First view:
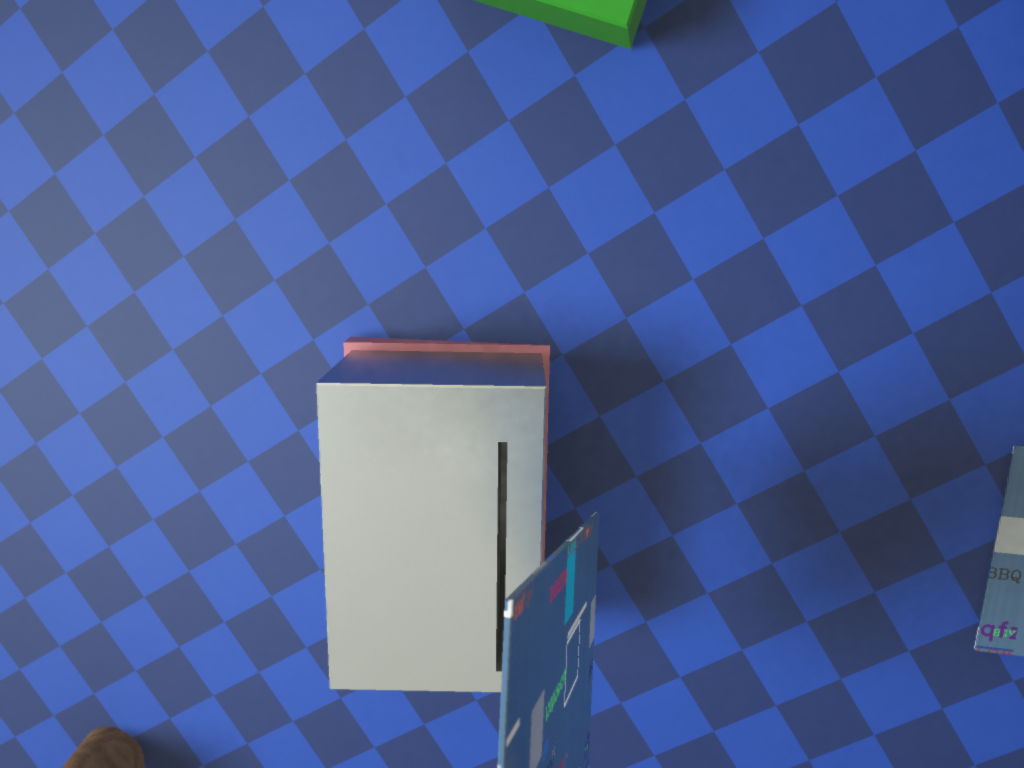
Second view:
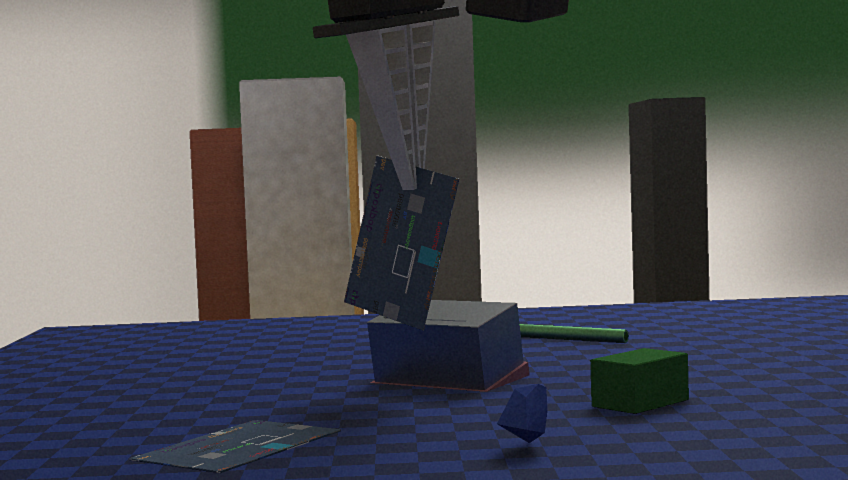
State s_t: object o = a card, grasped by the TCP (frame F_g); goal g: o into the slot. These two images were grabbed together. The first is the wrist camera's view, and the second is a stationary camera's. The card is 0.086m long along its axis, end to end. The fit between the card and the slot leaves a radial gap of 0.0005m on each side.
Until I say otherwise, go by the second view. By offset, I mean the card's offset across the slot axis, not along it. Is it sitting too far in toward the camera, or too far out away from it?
Too far in toward the camera

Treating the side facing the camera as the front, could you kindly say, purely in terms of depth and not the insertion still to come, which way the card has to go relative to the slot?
Toward the back

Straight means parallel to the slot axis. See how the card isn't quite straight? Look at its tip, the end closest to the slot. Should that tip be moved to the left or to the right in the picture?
Right

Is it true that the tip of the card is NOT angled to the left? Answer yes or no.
no

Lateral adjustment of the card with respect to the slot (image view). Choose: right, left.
Right

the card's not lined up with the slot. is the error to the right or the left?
to the left

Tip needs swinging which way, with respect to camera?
Away from the camera.

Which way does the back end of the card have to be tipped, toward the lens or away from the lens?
Toward the lens

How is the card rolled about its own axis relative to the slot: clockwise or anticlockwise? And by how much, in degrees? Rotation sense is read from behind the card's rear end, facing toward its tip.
0°

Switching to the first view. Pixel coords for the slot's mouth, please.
(501, 561)

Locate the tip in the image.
(592, 637)

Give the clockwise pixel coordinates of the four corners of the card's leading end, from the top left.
(595, 518), (599, 518), (589, 757), (584, 757)

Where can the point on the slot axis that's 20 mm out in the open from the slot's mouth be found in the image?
(499, 606)

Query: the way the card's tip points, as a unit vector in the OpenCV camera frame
[0.22, 0.04, 0.97]

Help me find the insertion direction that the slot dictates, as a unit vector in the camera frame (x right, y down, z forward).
[0.01, -0.23, 0.97]

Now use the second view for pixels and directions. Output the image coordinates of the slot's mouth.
(424, 319)

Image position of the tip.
(383, 316)

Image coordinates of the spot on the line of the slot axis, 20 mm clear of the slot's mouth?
(419, 285)

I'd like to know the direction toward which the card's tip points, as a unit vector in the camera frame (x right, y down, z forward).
[-0.22, 0.96, 0.15]

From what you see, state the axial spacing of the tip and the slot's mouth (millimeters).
7.3 mm

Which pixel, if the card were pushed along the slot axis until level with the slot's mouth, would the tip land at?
(384, 328)

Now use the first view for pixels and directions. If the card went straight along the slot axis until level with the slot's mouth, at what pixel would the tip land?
(589, 619)

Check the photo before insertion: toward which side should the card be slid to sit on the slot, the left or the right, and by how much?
The left, 18.7 mm

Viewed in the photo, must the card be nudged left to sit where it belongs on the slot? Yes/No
Yes
